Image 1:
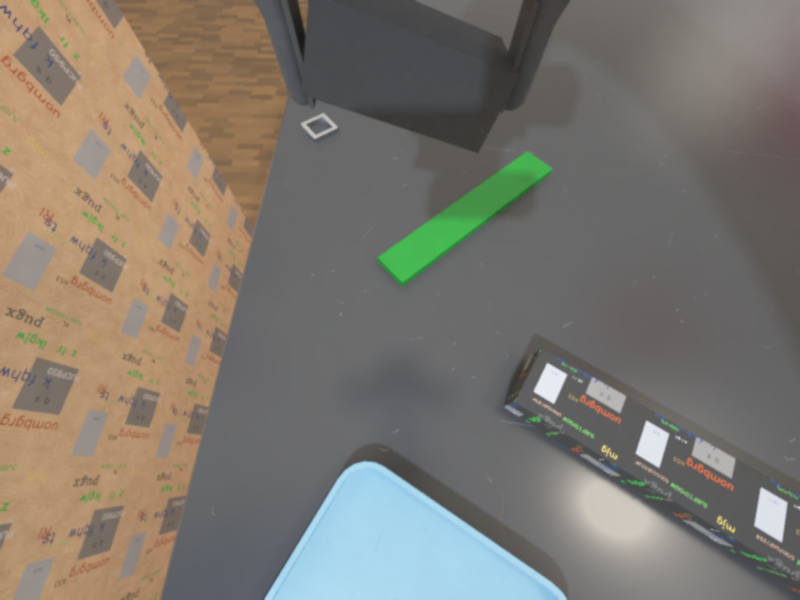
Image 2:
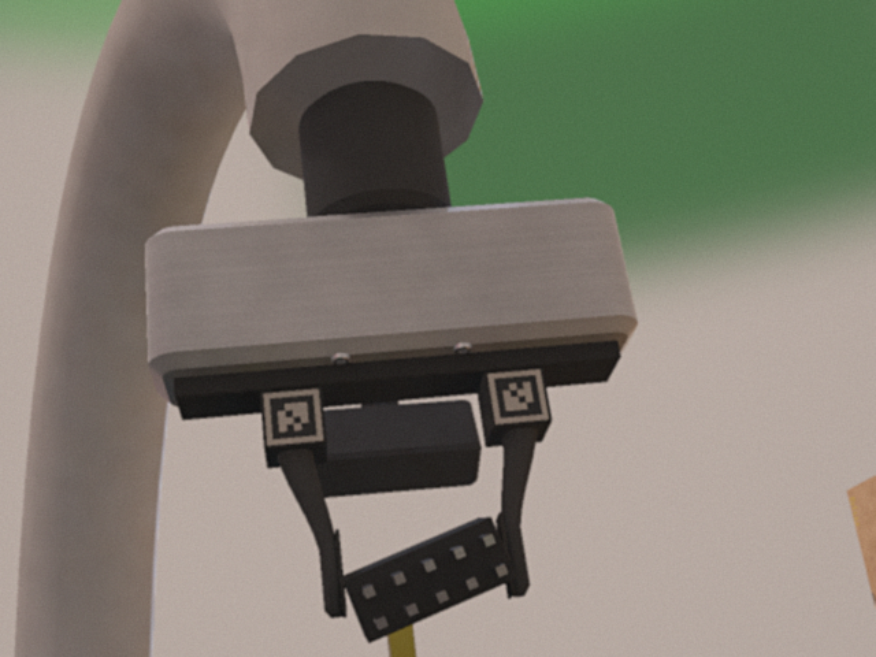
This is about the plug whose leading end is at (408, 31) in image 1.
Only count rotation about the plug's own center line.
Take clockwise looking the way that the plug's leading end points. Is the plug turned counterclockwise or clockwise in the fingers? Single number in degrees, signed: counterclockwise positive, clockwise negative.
-17

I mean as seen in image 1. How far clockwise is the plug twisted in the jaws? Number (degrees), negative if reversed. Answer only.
17

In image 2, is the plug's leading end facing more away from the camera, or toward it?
Toward

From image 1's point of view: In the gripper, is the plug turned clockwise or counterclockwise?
Clockwise
